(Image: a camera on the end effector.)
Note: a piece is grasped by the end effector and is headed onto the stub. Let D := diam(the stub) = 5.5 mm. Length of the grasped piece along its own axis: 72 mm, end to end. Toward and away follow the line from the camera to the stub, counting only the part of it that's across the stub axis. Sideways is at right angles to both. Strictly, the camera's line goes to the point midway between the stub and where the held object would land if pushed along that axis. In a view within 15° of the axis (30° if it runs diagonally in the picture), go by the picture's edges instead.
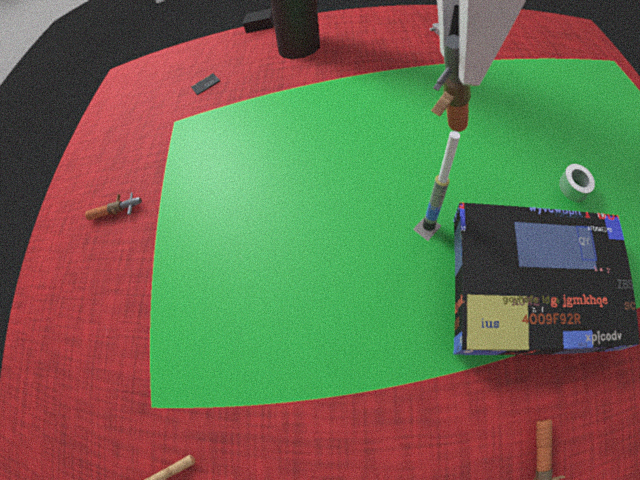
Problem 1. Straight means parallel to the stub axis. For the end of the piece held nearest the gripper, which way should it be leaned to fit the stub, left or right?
right

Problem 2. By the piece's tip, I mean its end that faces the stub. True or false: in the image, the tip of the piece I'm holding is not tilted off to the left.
True

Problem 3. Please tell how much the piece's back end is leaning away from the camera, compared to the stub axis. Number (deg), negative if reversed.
-31

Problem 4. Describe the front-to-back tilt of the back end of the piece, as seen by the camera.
Leaning toward the camera

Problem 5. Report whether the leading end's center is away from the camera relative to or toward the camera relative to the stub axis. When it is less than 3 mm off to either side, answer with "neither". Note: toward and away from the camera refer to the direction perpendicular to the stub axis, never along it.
neither
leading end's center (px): (457, 122)
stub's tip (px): (455, 134)
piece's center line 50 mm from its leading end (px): (456, 74)
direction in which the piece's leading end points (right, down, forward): [0.36, 0.04, 0.93]
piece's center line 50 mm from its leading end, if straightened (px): (478, 32)
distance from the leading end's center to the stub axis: 0.2 mm
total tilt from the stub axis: 32°
